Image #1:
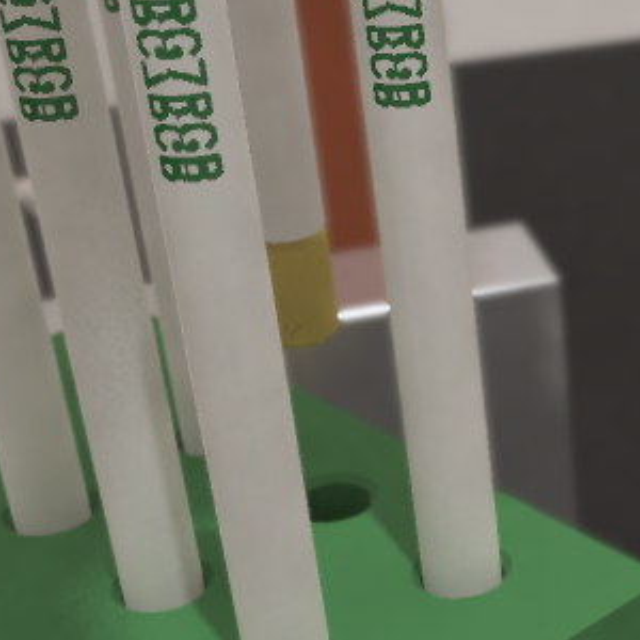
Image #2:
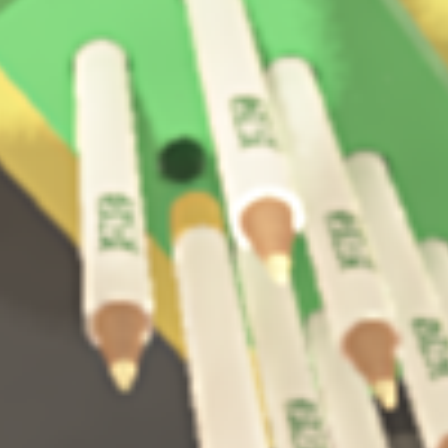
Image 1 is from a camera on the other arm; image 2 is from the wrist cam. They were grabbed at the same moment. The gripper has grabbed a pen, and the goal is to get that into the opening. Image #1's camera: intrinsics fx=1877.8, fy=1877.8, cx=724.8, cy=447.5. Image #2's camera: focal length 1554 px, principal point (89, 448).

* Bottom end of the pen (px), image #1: (301, 335)
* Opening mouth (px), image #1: (332, 497)
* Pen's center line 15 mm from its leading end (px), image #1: (280, 194)
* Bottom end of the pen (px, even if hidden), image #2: (195, 212)
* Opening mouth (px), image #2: (182, 163)
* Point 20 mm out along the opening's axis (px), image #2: (192, 223)
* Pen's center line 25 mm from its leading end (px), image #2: (209, 298)
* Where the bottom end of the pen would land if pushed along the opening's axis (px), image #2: (185, 154)
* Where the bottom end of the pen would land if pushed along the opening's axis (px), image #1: (328, 505)

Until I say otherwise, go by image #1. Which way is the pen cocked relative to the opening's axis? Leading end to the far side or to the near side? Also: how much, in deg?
1° to the far side

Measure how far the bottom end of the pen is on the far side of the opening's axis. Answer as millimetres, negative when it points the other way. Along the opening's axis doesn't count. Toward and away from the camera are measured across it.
-1.5

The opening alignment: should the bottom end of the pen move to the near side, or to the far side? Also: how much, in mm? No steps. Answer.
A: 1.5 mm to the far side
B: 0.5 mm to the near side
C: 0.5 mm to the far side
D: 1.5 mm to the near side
A
